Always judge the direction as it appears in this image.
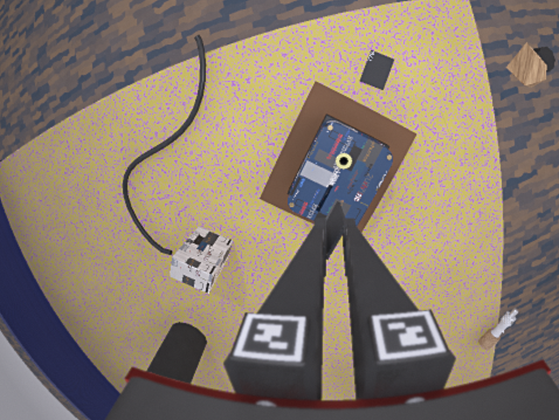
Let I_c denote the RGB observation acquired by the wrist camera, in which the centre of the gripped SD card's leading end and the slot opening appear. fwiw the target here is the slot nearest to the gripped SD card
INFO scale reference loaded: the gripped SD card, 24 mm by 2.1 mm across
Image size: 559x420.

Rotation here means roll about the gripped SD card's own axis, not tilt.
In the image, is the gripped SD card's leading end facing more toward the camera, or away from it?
Away
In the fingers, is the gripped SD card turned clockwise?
Yes
